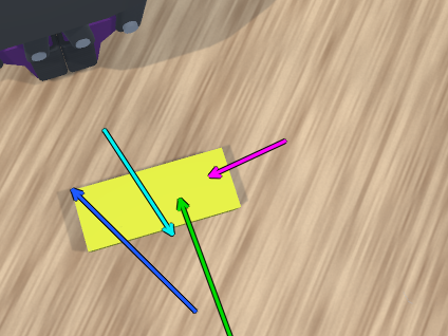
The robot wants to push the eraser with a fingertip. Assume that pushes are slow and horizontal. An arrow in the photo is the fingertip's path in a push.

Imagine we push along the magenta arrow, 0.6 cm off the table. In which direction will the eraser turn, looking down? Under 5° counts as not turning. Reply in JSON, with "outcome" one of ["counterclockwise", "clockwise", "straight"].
{"outcome": "straight"}

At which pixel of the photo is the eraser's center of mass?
[155, 200]

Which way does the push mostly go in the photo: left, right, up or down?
left

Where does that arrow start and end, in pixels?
From [284, 141] to [210, 175]
